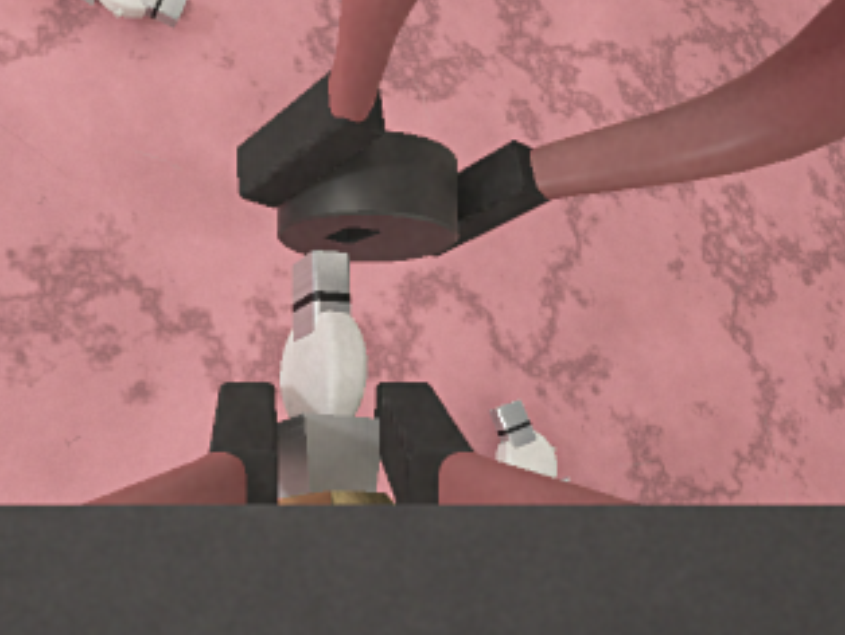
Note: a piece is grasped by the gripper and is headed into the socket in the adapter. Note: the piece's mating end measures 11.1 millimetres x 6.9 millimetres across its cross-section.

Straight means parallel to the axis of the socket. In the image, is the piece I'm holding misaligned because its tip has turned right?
No
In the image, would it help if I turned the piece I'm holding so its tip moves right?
Yes
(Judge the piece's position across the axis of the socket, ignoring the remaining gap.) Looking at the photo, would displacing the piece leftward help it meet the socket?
No
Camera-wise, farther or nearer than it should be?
Nearer
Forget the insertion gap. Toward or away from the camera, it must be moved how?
Away from the camera
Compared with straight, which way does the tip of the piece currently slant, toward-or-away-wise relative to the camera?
Away from the camera
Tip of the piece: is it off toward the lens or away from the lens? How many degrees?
Away from the lens, 5°
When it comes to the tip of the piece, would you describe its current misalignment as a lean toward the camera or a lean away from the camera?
Away
